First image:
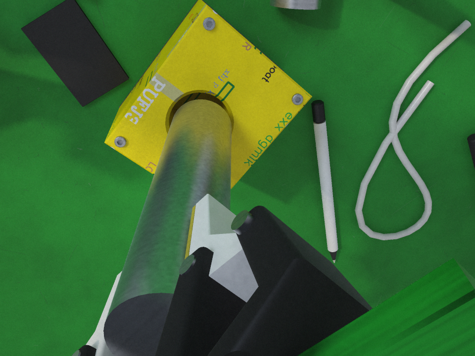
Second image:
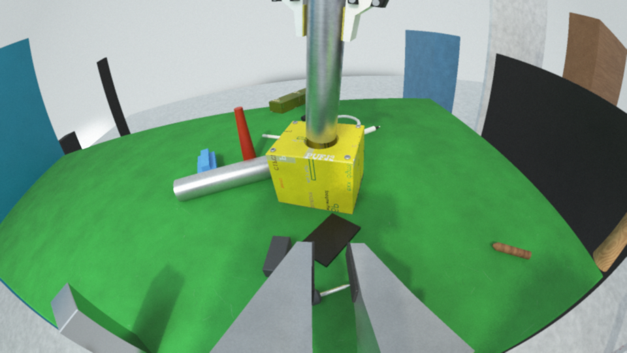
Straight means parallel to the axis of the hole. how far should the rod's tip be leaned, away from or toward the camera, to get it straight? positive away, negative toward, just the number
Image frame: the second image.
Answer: -5°
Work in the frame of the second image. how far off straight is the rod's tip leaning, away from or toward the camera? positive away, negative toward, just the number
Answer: +5°
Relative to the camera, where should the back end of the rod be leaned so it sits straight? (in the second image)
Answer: Away from the camera
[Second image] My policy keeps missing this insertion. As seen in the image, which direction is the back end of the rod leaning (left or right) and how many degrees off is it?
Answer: Right, 7 degrees
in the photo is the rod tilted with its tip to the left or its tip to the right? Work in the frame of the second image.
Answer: left
